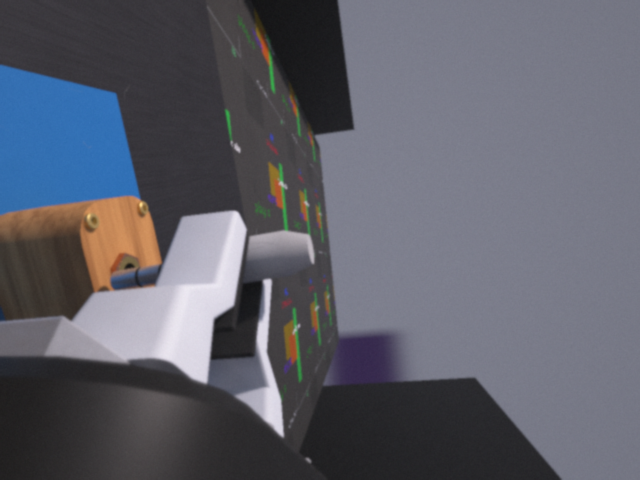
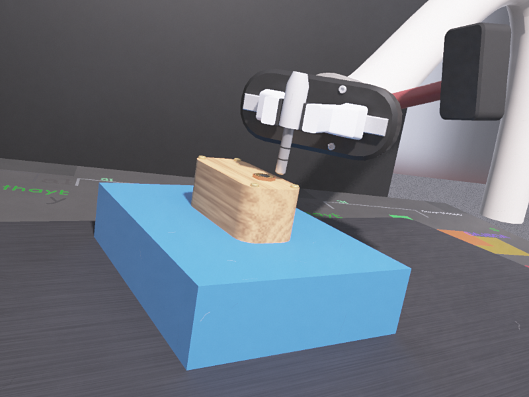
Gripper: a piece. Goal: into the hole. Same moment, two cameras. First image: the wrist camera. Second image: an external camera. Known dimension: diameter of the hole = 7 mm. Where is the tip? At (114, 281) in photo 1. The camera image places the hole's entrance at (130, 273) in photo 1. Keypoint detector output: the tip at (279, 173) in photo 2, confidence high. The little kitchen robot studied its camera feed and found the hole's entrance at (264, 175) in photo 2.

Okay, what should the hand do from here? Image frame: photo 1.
Swing the piece's back end 4 deg down in the image, pivoting on its tip. Move the piece 0.2 cm up in the image and 1.1 cm away from the camera. Then push it straight in.
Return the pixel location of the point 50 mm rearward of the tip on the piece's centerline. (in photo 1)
(269, 256)
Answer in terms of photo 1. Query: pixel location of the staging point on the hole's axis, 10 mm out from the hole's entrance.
(157, 270)
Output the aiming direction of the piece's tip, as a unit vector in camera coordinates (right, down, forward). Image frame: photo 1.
[-0.98, 0.17, 0.13]
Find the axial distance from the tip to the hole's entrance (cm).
0.2 cm
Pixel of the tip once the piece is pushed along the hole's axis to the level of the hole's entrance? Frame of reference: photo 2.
(279, 176)
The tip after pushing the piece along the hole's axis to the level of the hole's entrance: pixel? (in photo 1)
(109, 282)
